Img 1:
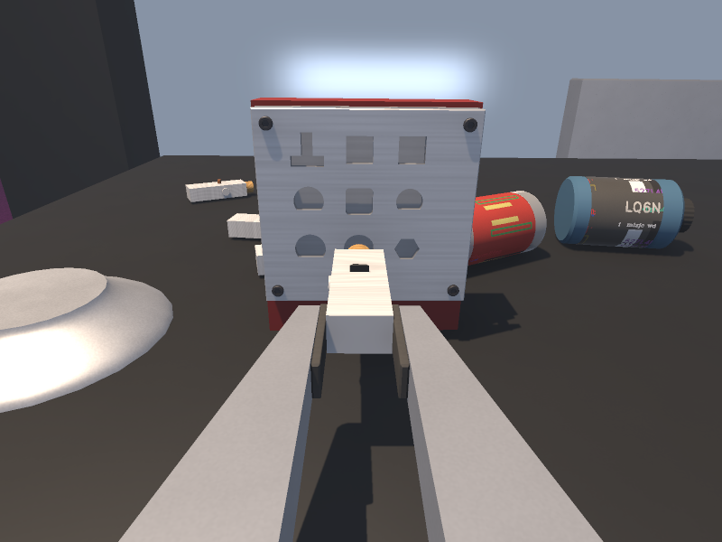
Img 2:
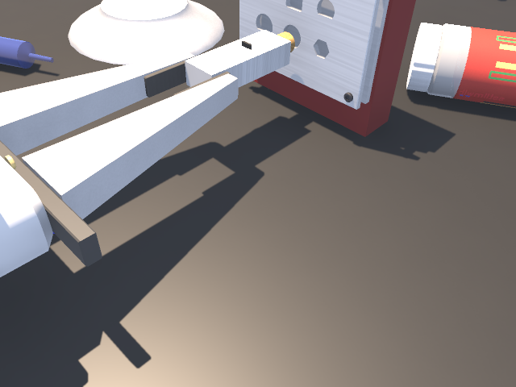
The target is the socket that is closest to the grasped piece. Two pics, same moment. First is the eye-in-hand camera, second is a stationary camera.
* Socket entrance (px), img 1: (358, 249)
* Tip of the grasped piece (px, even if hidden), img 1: (358, 256)
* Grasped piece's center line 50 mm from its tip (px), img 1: (359, 314)
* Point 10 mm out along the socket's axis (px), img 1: (359, 257)
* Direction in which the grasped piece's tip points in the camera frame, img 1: [-0.01, -0.39, 0.92]
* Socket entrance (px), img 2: (291, 36)
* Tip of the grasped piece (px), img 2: (287, 42)
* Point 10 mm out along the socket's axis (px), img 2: (279, 42)
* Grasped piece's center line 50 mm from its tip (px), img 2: (218, 71)
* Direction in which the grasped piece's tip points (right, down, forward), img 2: [0.70, -0.45, 0.55]
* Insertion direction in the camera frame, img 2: [0.69, -0.47, 0.55]
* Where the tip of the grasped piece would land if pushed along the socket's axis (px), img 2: (291, 40)
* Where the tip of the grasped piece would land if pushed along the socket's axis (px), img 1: (358, 253)

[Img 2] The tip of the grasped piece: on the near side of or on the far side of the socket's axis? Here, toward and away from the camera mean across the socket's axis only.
Far side

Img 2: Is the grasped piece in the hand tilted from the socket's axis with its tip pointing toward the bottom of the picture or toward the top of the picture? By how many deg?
Down, 1°

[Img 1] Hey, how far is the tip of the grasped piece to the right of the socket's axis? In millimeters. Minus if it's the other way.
-0.2

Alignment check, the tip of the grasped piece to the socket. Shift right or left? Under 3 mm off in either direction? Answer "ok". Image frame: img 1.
ok
